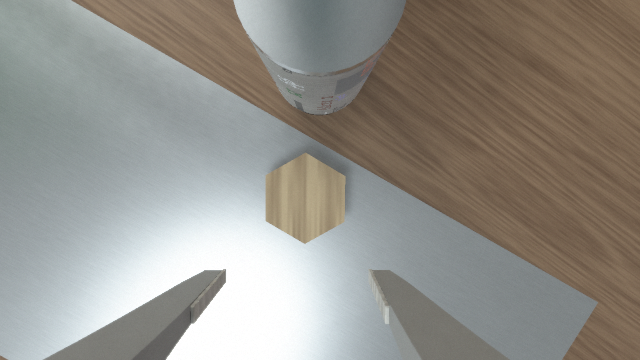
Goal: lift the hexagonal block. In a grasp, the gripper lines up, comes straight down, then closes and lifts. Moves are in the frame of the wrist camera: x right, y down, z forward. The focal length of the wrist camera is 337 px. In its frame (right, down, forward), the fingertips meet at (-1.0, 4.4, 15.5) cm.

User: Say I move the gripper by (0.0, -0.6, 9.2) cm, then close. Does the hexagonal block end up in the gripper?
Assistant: No.

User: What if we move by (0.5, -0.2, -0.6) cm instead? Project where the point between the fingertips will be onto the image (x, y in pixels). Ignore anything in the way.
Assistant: (308, 274)

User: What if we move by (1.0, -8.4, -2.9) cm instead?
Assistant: (319, 71)

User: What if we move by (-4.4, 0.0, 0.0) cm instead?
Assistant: (202, 275)
